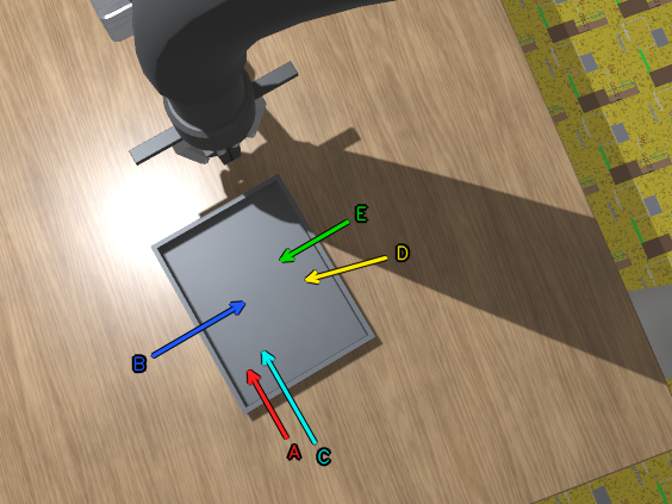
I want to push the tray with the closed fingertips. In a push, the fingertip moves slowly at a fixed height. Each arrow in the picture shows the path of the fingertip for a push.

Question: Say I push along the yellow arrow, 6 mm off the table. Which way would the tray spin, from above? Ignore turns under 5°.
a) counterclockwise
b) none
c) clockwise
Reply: b
